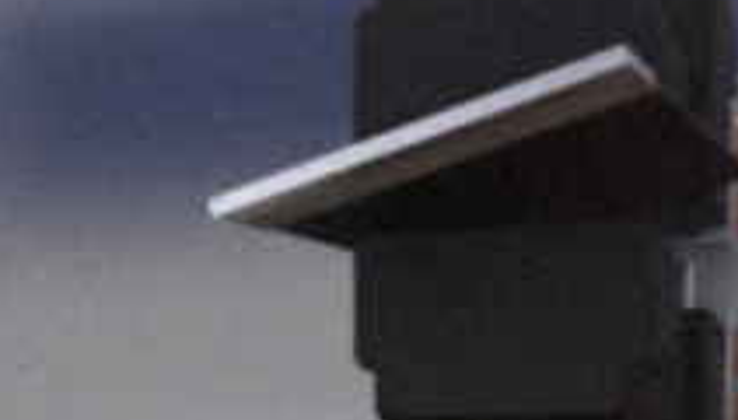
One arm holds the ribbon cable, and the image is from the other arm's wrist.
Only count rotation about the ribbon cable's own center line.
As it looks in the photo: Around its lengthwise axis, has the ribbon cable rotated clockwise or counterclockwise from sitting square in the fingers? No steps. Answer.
Counterclockwise

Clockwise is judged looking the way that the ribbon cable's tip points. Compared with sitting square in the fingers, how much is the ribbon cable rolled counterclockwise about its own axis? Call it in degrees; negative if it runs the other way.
-16

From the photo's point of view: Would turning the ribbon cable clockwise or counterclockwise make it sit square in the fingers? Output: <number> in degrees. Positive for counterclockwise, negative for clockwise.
-16

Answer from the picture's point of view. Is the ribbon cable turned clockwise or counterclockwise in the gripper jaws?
Counterclockwise
